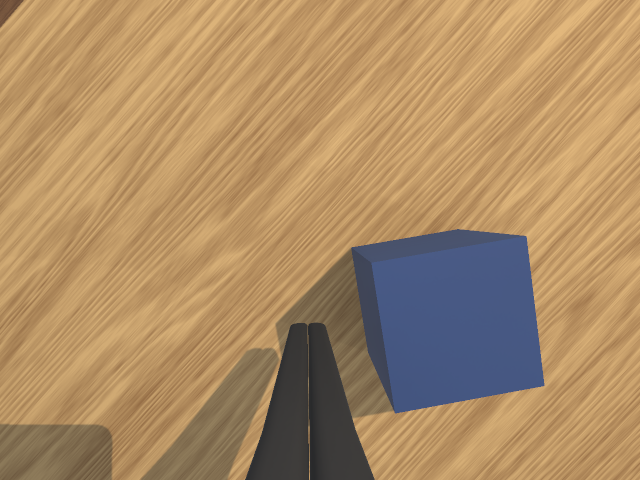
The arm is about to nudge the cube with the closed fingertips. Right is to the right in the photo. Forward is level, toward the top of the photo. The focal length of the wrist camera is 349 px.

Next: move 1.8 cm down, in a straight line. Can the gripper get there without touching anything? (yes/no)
yes

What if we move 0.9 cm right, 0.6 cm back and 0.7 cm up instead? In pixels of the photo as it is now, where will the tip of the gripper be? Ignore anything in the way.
(336, 354)

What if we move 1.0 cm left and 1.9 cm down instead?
(282, 314)

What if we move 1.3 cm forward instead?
(307, 291)

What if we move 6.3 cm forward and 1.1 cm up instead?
(307, 134)
